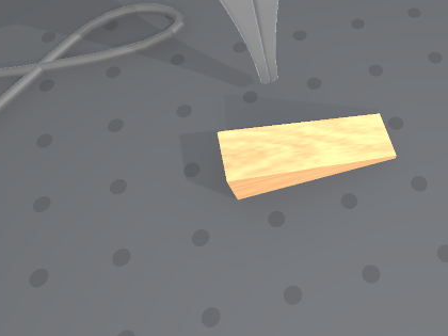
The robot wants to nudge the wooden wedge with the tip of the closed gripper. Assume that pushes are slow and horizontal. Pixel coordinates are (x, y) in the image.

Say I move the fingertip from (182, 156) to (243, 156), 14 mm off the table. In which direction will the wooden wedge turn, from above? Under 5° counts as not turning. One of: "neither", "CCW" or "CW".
neither
